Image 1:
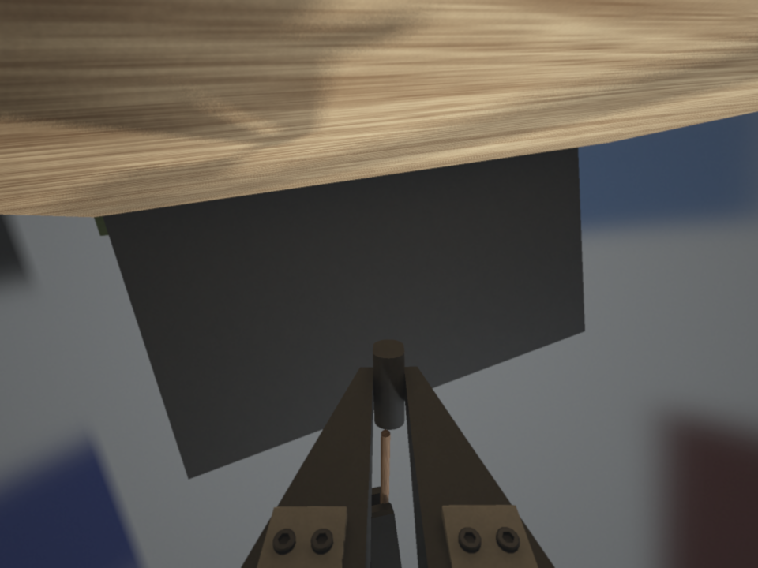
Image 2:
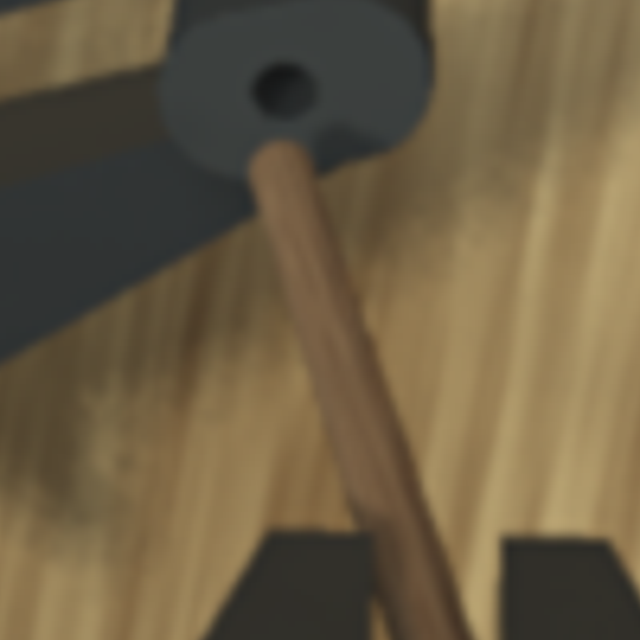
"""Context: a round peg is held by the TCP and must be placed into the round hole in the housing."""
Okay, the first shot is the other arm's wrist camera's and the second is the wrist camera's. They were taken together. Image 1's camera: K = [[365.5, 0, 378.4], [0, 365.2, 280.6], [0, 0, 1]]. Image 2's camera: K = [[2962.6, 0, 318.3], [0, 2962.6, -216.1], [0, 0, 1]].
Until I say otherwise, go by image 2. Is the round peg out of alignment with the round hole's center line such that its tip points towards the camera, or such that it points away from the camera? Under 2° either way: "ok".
Away
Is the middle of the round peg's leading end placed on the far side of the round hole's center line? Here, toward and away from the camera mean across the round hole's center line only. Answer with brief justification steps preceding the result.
Image 2: tip at [280, 169], round hole at [285, 93]
Image 1: tip at [385, 433], round hole at [389, 417]
Let g be the gap along the axis, d the offset away from image 2's camera, and s the offset to the right in image 2
s ≈ 0.2 mm
In image 2 it looks 5.0 mm out along the axis: 0.47 g + 0.88 d = 5.0
In image 1 it looks 6.5 mm out along the axis: 0.83 g + 0.18 d - 0.53 s = 6.5
Solving: g = 7.6 mm, d = 1.6 mm
Final answer: Yes
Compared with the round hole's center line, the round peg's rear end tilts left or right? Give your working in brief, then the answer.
Tip at [280, 169]
30 mm back along its center line: [361, 420]
If it were straight, that would be at [255, 435]
The difference has a component of 104.1 px right
At about 17.9 px/mm, that's 104.1 / 17.9 = 5.8 mm
Its rear end leans asin(5.8 / 30) = 11° that way, so its tip points left
Final answer: Right
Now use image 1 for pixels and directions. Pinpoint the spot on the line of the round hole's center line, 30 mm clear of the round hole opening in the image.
[389, 477]
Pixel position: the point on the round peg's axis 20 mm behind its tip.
[385, 465]
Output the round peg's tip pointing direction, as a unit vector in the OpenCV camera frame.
[0.00, -0.91, -0.42]
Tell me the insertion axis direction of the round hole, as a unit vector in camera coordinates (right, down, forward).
[-0.02, -0.97, -0.23]
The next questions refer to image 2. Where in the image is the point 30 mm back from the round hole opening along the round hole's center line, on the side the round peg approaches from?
[261, 336]
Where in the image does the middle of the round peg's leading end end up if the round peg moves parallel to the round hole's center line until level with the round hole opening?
[285, 114]
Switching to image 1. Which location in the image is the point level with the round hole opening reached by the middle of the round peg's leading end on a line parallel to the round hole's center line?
[385, 417]
